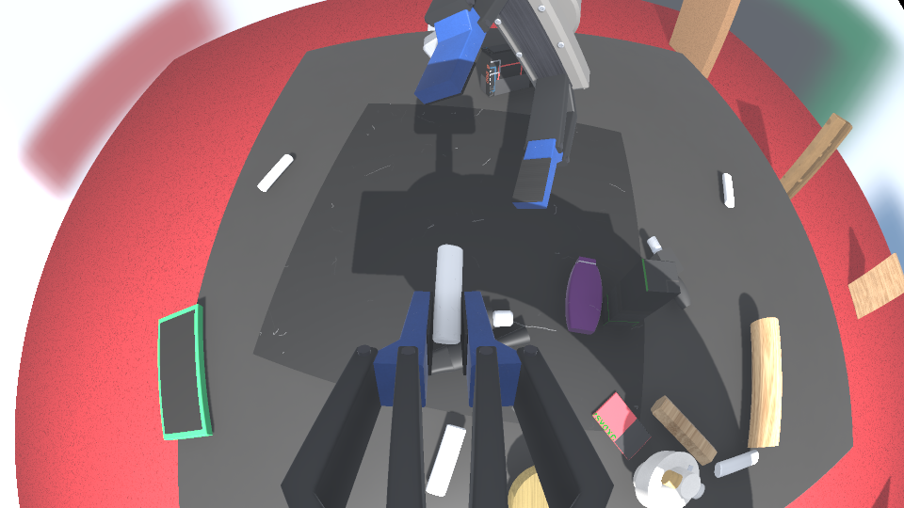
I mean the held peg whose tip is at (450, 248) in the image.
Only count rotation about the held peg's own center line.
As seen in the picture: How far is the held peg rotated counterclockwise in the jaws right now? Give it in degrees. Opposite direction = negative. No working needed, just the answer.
-17.1
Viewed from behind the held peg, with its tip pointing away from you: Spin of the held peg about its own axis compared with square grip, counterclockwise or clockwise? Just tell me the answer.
Clockwise
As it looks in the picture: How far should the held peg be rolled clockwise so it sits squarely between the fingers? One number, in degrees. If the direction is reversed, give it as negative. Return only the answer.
-17.1
